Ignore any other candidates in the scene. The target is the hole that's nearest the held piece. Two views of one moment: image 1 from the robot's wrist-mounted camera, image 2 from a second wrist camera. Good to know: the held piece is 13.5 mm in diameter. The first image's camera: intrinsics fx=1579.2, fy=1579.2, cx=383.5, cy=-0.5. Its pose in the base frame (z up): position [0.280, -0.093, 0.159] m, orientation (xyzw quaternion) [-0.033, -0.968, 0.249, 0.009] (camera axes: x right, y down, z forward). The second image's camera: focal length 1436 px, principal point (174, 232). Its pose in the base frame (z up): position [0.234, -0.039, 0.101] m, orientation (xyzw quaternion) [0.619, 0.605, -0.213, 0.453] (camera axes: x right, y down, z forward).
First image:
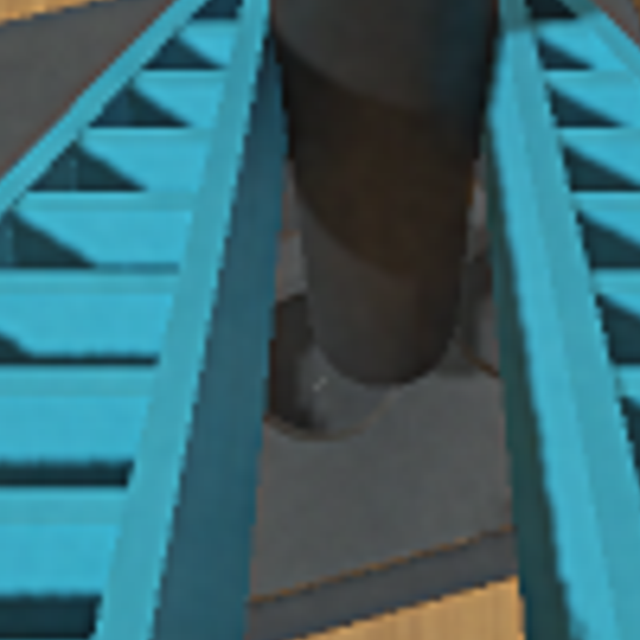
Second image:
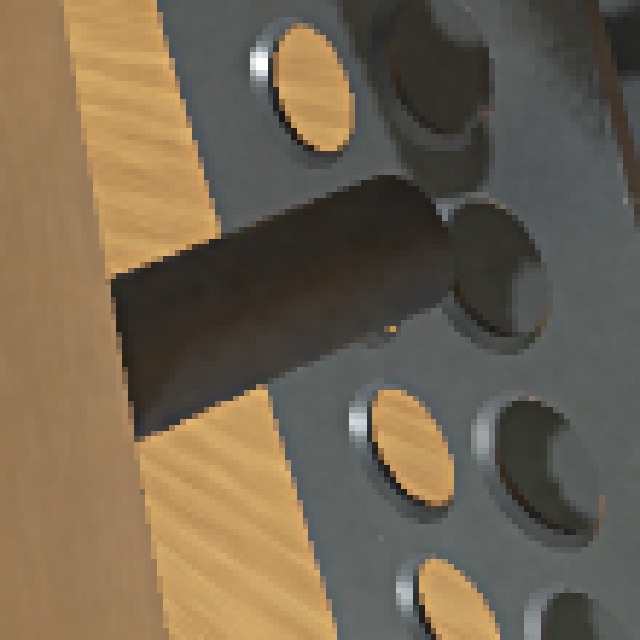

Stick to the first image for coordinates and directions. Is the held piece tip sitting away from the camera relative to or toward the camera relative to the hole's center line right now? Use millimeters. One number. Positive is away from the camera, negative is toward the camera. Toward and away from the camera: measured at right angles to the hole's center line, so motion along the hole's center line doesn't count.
1
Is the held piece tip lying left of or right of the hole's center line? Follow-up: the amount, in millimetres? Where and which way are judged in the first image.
Right, 6 mm
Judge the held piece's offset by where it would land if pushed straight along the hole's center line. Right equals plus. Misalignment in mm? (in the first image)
6 mm
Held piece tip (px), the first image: (384, 315)
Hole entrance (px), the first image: (322, 354)
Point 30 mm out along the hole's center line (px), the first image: (309, 248)
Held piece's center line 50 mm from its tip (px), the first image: (384, 77)
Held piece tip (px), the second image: (402, 242)
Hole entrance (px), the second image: (482, 273)
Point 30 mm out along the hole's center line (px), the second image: (242, 381)
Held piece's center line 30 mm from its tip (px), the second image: (140, 352)
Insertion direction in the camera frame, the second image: [0.81, -0.30, 0.50]
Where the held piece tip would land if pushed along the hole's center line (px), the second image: (470, 214)
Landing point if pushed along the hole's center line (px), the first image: (384, 343)
